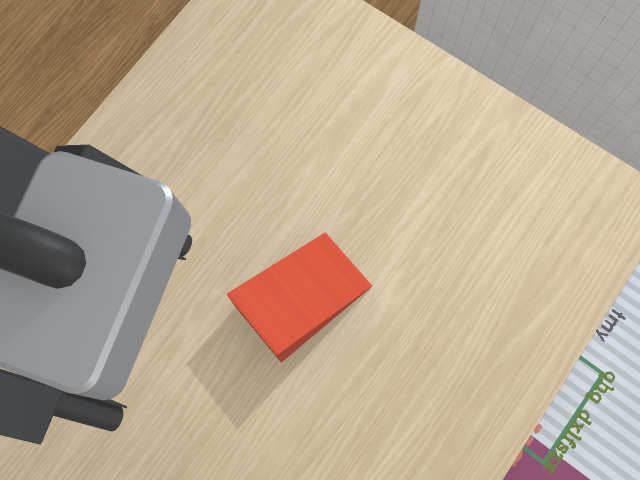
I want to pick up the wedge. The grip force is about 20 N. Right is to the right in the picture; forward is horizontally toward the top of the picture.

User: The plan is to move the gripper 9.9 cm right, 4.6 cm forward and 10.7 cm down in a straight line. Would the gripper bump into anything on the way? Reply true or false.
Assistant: false
